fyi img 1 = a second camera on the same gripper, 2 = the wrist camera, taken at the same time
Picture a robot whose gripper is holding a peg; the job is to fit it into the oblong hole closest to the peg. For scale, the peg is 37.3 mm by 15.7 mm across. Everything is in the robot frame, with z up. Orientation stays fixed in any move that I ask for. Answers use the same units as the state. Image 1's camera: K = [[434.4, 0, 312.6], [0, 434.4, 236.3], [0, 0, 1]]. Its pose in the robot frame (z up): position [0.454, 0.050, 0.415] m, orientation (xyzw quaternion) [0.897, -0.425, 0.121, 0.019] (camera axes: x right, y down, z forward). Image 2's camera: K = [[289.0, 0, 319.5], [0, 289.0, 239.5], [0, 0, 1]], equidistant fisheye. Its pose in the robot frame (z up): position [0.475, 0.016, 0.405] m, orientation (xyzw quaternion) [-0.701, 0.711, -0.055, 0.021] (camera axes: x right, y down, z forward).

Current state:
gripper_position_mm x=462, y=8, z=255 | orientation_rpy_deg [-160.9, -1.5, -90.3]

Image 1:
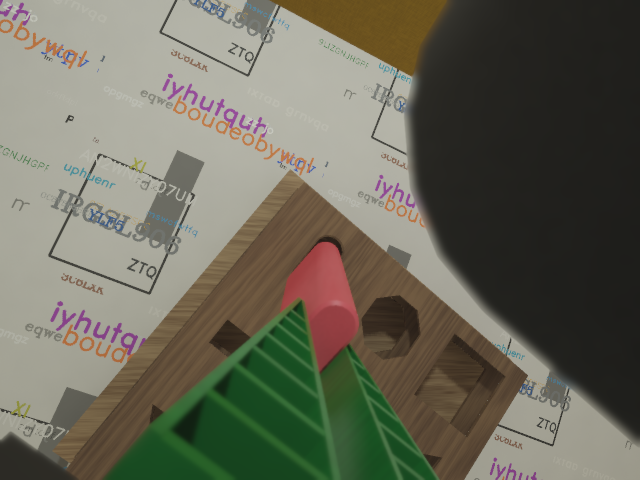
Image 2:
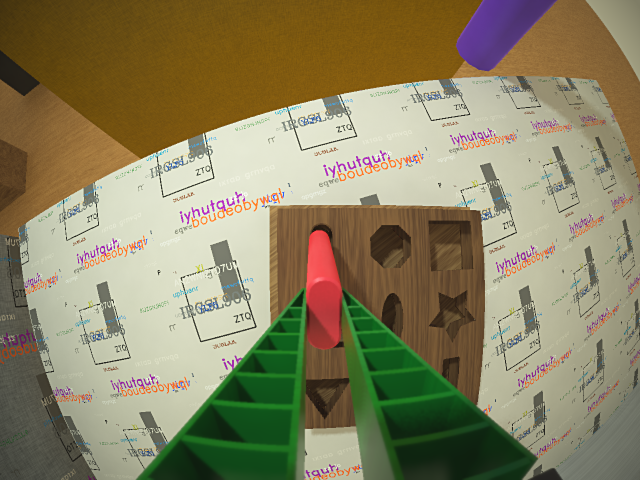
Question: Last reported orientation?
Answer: [-160.9, -1.5, -90.3]
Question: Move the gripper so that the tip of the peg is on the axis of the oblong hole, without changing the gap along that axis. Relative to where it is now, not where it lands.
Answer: x=5, y=-3, z=0
